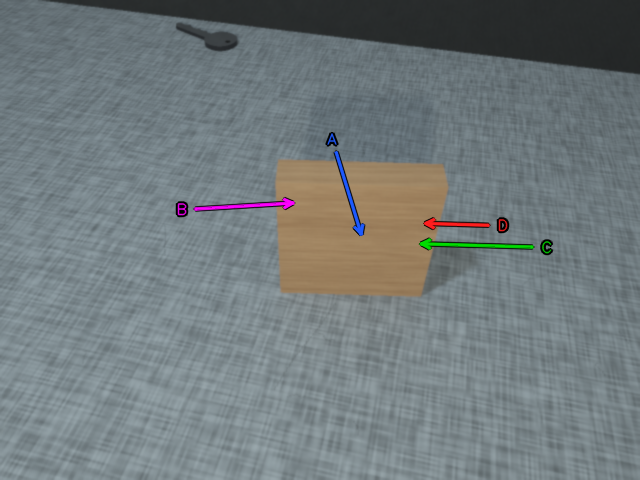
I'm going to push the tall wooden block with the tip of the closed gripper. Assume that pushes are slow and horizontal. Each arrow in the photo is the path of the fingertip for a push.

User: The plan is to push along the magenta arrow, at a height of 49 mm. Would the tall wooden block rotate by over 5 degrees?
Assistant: No.
